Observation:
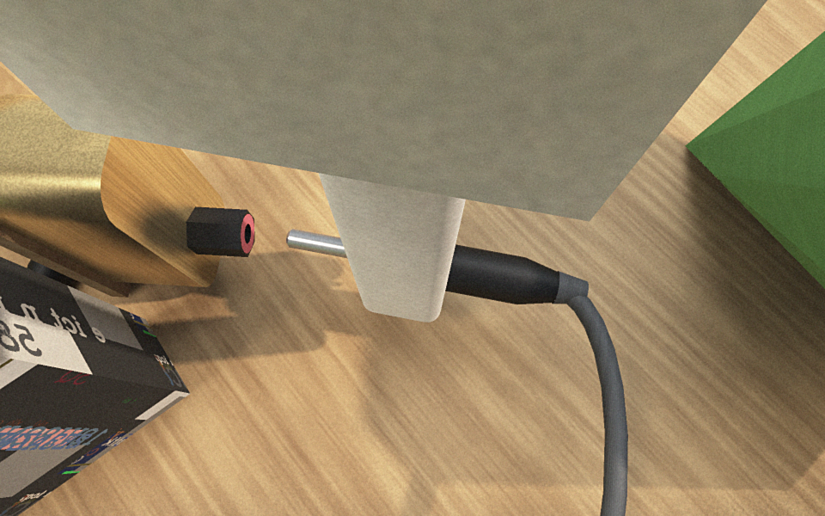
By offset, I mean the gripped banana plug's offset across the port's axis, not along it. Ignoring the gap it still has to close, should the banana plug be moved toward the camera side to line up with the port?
No

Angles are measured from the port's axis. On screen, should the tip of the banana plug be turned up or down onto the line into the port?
down
